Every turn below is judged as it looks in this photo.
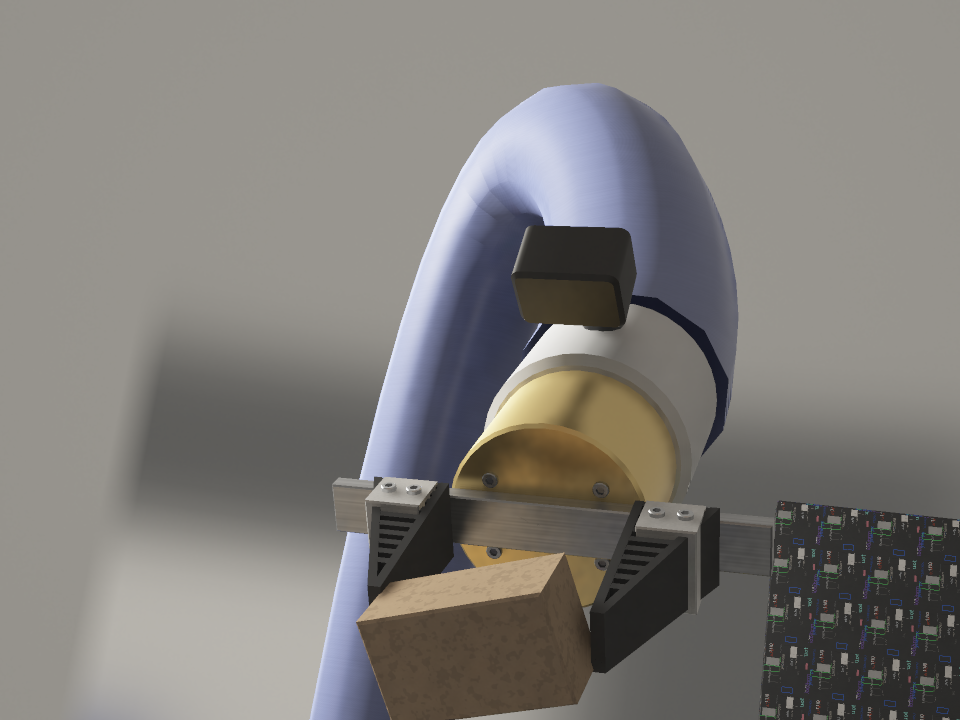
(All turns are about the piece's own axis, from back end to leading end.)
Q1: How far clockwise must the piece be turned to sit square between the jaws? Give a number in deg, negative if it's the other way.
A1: 16.3
